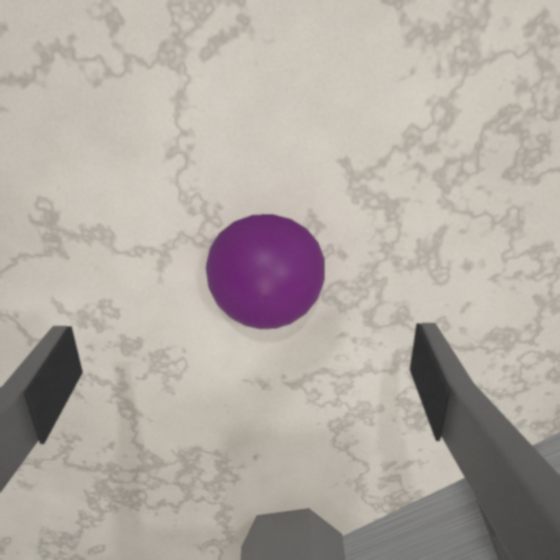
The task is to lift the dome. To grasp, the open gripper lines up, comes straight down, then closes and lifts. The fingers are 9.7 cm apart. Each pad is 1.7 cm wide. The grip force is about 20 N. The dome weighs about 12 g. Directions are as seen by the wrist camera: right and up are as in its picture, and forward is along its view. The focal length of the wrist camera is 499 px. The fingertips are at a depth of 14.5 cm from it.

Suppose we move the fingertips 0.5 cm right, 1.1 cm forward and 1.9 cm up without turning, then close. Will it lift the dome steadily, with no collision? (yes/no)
no

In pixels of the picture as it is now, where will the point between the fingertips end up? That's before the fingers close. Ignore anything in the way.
(262, 281)

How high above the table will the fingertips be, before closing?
2.0 cm
